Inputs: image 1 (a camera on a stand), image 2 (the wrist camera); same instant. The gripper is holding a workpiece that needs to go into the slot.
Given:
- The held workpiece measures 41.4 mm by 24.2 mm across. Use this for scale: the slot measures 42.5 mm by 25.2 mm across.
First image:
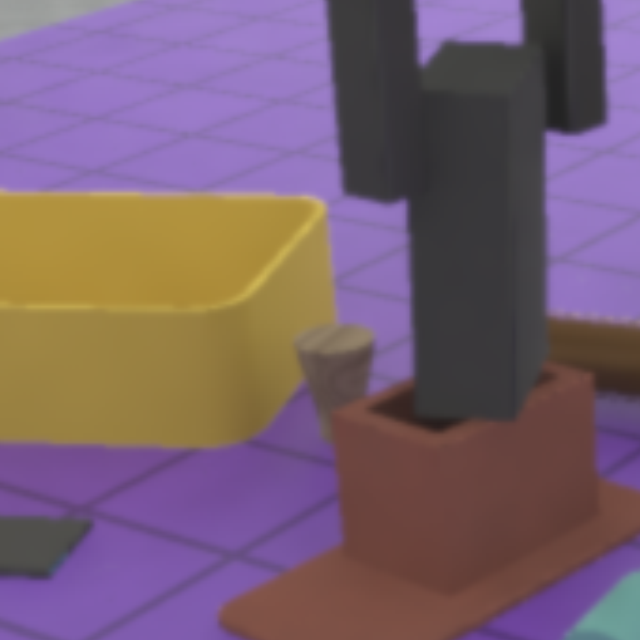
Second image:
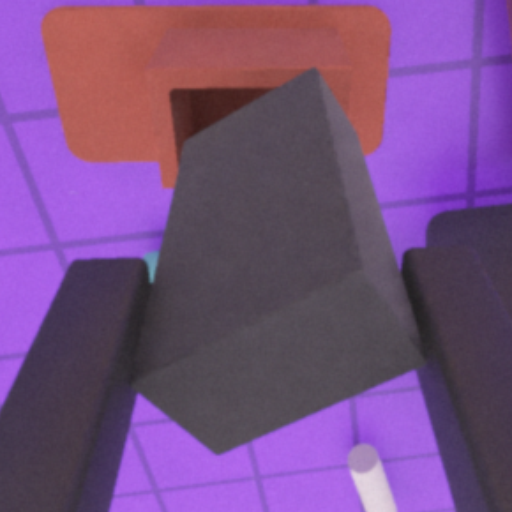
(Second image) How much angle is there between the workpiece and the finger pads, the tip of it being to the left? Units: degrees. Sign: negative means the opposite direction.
0.6

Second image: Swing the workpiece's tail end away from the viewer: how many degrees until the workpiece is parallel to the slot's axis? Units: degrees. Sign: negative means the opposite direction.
-2.3

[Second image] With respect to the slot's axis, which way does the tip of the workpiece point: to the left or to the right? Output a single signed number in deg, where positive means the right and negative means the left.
-0.7

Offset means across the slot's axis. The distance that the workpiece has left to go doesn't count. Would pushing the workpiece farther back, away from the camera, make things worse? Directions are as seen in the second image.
Yes

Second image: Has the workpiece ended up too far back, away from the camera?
Yes

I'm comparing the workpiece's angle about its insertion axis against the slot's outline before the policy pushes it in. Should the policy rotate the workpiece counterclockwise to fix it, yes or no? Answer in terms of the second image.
No.

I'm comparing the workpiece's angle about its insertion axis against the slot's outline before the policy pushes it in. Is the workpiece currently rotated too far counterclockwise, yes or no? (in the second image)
Yes.

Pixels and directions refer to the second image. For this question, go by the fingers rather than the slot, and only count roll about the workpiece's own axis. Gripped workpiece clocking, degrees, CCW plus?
+31.0°

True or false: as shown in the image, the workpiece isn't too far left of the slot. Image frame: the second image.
True

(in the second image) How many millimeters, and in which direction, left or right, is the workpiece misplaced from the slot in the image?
5 mm, right

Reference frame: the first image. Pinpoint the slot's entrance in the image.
(463,392)

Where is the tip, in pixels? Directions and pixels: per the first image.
(483,384)

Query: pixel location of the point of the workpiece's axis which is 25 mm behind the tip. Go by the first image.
(481,286)

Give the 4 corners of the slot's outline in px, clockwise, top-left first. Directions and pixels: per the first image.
(361,409), (485,353), (562,375), (438,434)

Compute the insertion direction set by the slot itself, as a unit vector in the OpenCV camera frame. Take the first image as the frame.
[0.04, 0.93, 0.37]

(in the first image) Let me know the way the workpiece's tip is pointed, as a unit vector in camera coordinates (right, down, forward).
[0.00, 0.92, 0.38]

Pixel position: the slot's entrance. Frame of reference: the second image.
(252,131)

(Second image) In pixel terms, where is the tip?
(271,138)

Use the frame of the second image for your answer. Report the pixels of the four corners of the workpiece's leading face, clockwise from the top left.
(182,141), (315,64), (358,135), (233,203)

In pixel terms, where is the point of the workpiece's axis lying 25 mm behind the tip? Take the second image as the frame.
(273,188)

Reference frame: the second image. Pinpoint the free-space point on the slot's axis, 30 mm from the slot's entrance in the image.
(250,187)

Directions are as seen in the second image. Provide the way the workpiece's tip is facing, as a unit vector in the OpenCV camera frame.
[-0.09, -0.53, 0.84]

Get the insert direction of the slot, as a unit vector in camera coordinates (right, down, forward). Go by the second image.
[-0.08, -0.50, 0.87]

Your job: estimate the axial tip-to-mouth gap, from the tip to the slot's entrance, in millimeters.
1

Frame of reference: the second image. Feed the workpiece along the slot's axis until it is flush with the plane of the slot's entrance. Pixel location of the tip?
(271,137)

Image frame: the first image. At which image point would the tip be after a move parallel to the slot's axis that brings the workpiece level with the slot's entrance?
(483,387)
